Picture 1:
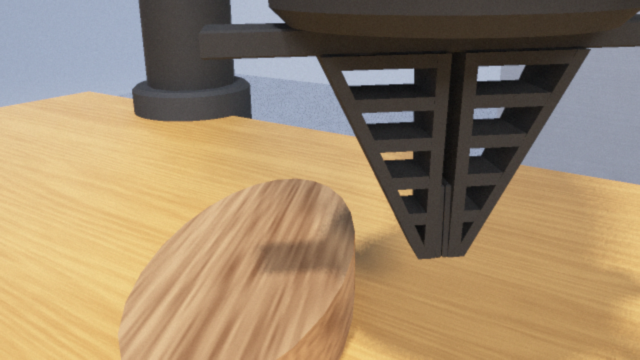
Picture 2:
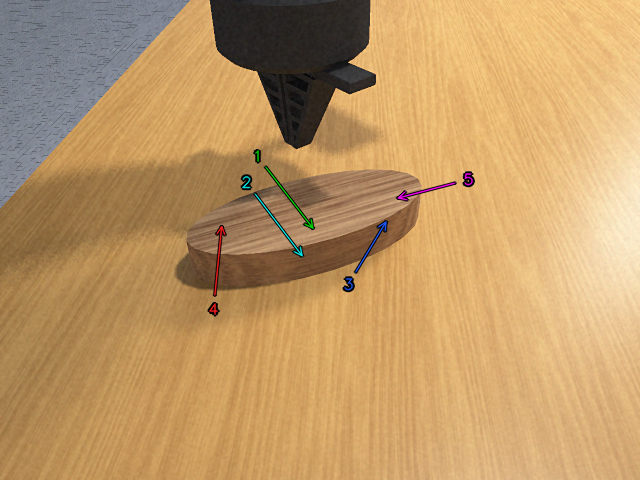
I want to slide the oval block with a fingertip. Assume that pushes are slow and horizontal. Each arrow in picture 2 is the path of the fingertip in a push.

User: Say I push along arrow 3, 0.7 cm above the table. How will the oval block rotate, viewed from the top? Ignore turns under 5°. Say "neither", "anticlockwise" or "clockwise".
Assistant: anticlockwise
